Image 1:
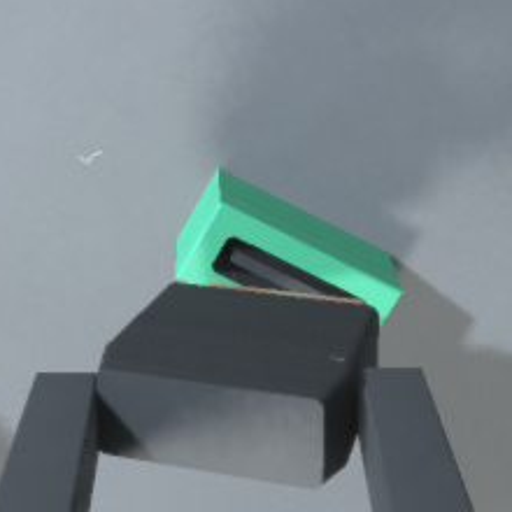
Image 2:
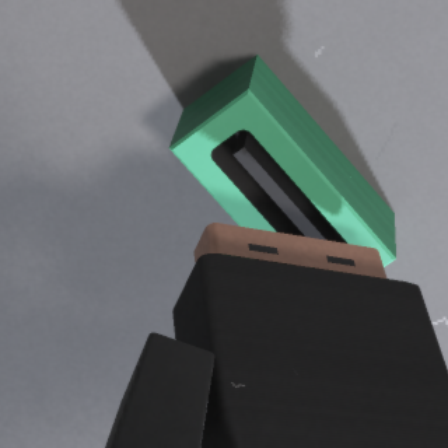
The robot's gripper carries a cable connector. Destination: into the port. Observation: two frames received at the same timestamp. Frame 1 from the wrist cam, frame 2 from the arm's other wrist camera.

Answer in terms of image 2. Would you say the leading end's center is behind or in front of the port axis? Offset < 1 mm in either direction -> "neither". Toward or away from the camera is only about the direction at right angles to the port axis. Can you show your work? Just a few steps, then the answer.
Image 2: leading end at (288, 251), port at (283, 205)
Image 1: leading end at (283, 312), port at (290, 286)
Let g be the gap along the axis, d the offset away from image 2's camera, and s the offset to the right in image 2
s ≈ 1.4 mm
In image 2 it looks 5.7 mm out along the axis: 0.49 g + 0.87 d - 0.01 s = 5.7
In image 1 it looks 3.3 mm out along the axis: 0.5 g - 0.86 d + 0.09 s = 3.3
Solving: g = 9.0 mm, d = 1.5 mm
So: behind

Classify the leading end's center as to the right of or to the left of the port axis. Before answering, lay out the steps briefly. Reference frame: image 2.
Leading end at (288, 251), port at (283, 205)
Gap along the axis ≈ 9.0 mm
Pushed straight in, it lands at (292, 216)
Its miss has a component of 10.5 px to the right
Scale that way ≈ 7.36 px/mm
Offset = 10.5 / 7.36 = 1.4 mm
So: right

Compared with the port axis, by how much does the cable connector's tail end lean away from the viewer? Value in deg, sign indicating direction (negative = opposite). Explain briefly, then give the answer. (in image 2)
Leading end at (288, 251)
20 mm back along its center line: (317, 382)
If it were straight, that would be at (276, 346)
The difference has a component of 37.0 px away from the viewer
At about 7.61 px/mm, that's 37.0 / 7.61 = 4.9 mm
Its tail end leans asin(4.9 / 20) = 14° that way, so its leading end points toward the viewer
So: 14

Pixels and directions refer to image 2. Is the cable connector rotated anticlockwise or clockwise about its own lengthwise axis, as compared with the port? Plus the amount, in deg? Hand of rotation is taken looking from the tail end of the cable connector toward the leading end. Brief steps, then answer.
Across its leading end, its midline runs from (199, 237) to (371, 264)
Matched to the port, that would run from (227, 205) to (343, 294)
So it's rolled about 29° anticlockwise
So: 29 degrees anticlockwise
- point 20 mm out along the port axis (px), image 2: (271, 288)
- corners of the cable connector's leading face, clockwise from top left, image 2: (208, 219), (381, 247), (362, 281), (190, 255)
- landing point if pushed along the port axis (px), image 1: (278, 280)

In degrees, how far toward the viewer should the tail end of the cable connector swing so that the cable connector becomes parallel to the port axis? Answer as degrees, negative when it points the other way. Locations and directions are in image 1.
-13

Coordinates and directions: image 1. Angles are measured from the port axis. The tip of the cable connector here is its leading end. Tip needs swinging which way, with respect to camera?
Toward the camera.

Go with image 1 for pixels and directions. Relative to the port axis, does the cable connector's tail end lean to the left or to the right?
left

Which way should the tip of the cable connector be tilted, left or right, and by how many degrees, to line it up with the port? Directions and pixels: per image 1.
Left, 17 degrees
